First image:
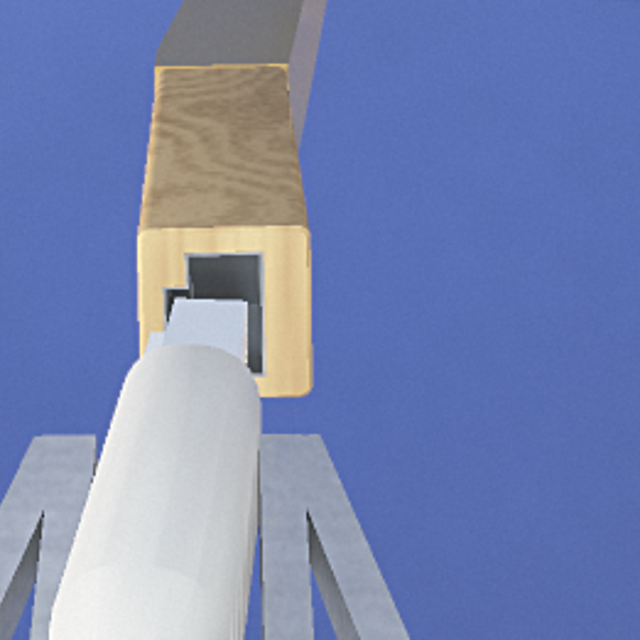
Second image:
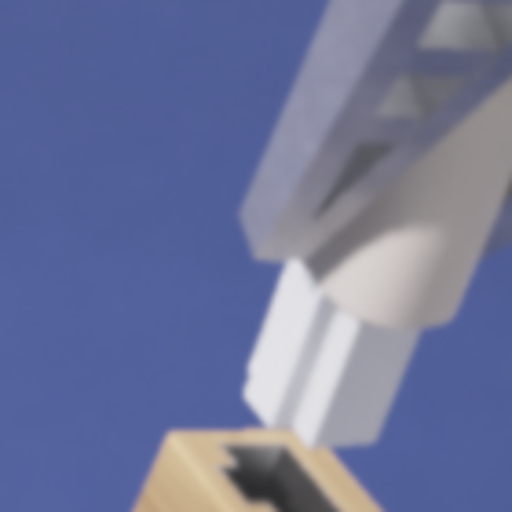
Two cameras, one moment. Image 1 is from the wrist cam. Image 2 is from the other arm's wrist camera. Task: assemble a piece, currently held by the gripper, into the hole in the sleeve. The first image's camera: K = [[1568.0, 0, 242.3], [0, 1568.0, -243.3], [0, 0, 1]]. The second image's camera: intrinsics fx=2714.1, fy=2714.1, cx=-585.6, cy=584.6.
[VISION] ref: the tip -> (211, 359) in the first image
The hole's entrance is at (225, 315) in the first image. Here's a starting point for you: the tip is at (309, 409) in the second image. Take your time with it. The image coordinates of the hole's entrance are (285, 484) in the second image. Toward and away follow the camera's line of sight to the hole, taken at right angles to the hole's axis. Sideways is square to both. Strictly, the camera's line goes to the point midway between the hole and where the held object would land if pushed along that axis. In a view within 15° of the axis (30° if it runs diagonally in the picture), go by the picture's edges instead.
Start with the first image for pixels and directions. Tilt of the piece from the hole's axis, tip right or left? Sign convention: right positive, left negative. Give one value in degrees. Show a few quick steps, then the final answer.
Tip at (211, 359)
30 mm back along its center line: (168, 561)
If it were straight, that would be at (210, 559)
The difference has a component of 42.3 px left
At about 13.82 px/mm, that's 42.3 / 13.82 = 3.1 mm
Its rear end leans asin(3.1 / 30) = 6° that way, so its tip points right
Answer: 6
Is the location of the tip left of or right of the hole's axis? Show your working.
Tip at (211, 359), hole at (225, 315)
Gap along the axis ≈ 8.7 mm
Pushed straight in, it lands at (211, 315)
Its miss has a component of 14.0 px left
Scale that way ≈ 10.32 px/mm
Offset = 14.0 / 10.32 = 1.4 mm
Answer: Left
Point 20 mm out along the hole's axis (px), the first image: (227, 423)
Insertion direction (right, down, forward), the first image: [-0.02, -0.10, 0.99]
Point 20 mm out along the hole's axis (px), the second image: (372, 305)
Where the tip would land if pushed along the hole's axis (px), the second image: (273, 484)
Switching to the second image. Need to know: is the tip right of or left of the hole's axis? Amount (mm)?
Left, 1.0 mm
